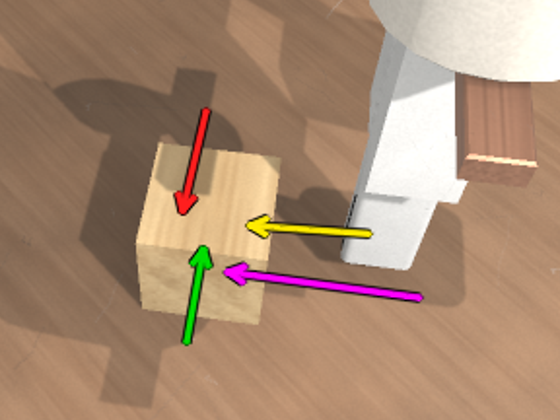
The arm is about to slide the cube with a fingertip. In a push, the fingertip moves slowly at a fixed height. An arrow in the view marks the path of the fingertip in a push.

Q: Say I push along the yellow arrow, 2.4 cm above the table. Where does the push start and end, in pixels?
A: From (368, 233) to (250, 225)

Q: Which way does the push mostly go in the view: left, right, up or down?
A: left

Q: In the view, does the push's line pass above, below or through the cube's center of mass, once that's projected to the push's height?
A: Through it

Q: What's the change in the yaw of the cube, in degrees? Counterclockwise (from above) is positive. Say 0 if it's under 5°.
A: 0
